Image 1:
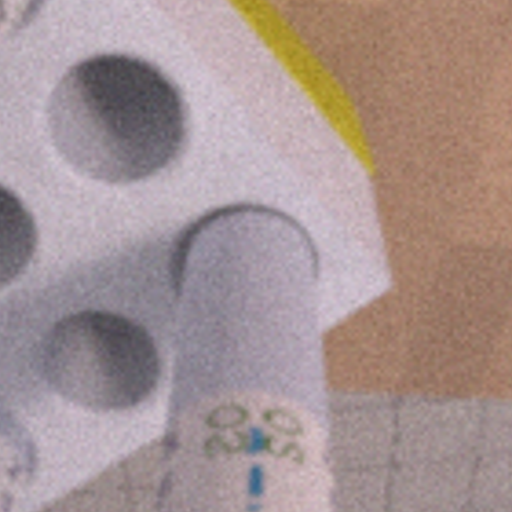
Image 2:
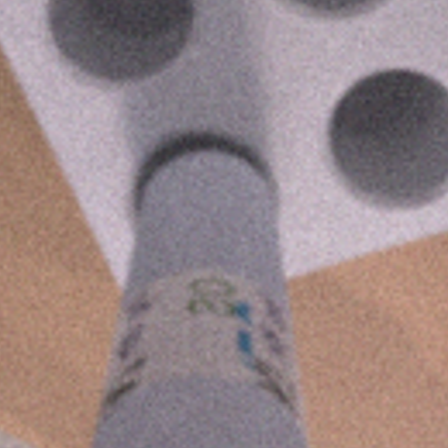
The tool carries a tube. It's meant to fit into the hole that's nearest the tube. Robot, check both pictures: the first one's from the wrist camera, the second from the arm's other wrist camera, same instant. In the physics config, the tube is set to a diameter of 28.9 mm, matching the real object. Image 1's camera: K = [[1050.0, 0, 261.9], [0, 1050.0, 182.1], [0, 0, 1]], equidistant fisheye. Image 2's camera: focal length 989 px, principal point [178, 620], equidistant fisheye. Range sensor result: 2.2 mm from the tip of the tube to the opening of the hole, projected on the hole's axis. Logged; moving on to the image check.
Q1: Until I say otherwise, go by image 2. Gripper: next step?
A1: Shift the tube 1.6 mm to the left and 1.9 mm nearer to the camera. Then push it straight in.
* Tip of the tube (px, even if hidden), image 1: [250, 266]
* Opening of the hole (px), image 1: [243, 269]
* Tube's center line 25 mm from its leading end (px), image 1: [248, 326]
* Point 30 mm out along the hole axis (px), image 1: [241, 342]
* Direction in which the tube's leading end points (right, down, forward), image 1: [0.00, -0.42, 0.91]
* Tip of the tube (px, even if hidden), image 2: [208, 213]
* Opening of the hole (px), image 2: [201, 201]
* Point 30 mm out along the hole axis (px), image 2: [198, 250]
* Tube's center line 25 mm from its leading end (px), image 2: [206, 254]
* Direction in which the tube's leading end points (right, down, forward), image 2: [0.04, -0.68, 0.73]
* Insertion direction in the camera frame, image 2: [0.04, -0.68, 0.73]
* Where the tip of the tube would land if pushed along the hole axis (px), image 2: [208, 209]
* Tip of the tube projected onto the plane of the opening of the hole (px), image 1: [250, 261]

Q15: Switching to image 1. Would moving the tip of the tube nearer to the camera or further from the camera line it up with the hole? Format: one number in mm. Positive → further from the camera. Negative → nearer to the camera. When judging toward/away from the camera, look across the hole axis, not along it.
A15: +2.0

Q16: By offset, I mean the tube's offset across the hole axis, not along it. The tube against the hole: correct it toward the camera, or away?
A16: away
